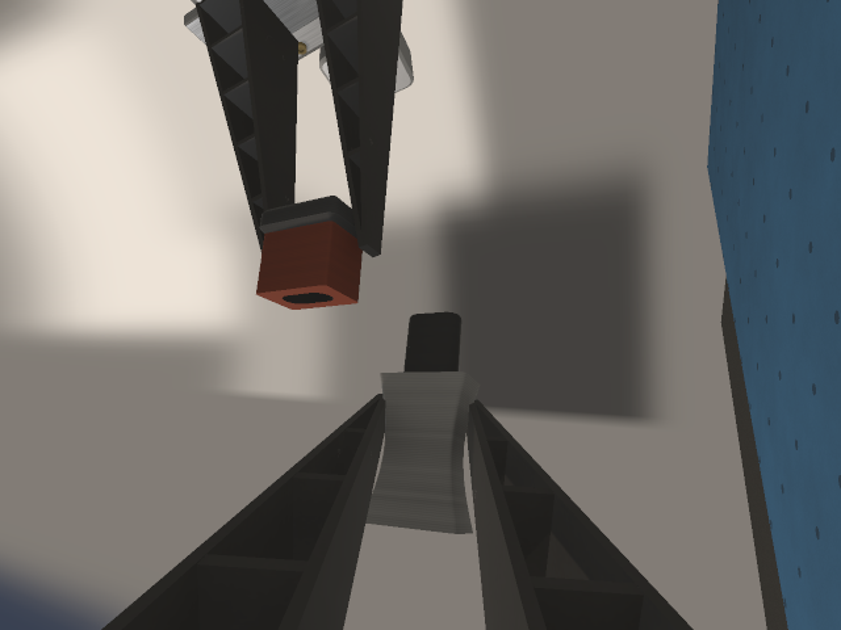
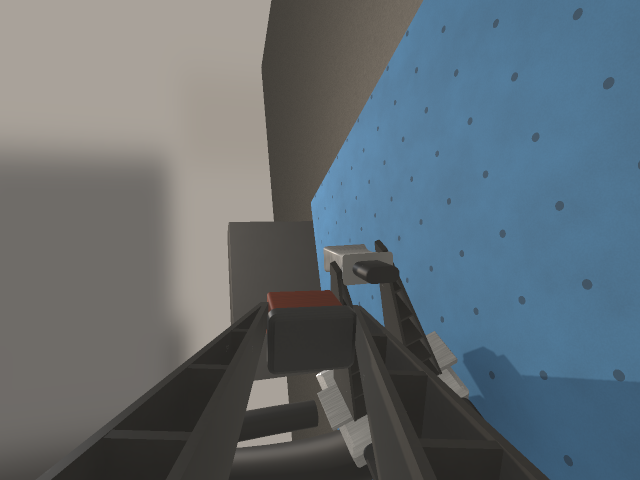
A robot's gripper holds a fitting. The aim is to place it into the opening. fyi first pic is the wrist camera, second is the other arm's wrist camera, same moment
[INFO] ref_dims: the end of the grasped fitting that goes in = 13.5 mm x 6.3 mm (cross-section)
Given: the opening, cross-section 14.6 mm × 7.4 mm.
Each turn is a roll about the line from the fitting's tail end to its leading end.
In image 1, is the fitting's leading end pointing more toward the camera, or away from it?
Away

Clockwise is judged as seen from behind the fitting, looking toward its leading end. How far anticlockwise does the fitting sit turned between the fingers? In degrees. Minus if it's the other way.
+21.9
